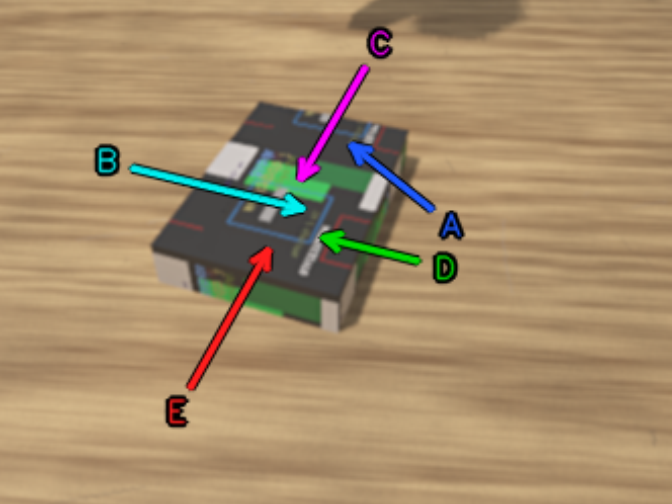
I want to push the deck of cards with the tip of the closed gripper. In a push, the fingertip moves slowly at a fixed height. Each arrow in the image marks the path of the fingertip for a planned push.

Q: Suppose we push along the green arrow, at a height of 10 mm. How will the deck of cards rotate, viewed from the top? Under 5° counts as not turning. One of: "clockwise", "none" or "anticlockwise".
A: clockwise
